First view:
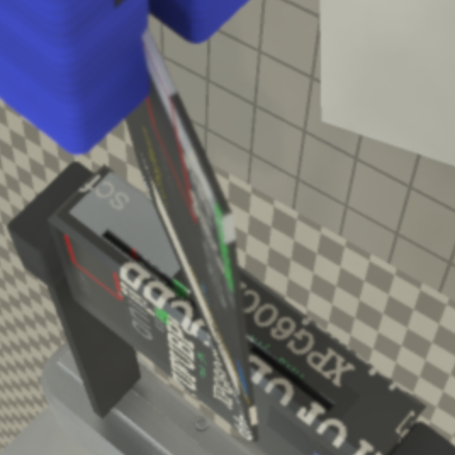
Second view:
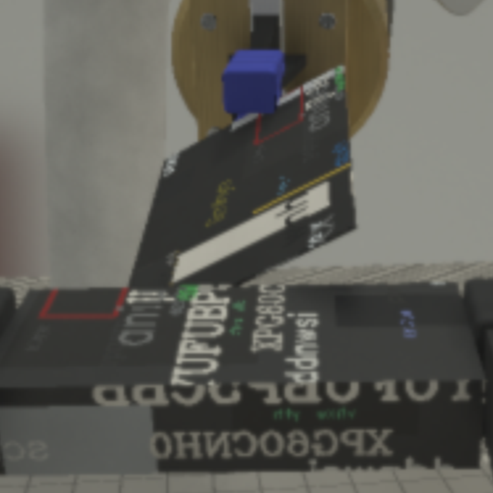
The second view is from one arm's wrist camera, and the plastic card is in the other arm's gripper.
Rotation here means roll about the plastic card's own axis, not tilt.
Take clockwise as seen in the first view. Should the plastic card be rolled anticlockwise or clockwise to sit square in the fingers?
anticlockwise
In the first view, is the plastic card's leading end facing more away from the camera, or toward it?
away
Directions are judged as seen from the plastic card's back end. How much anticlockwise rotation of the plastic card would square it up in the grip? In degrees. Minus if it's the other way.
28.1
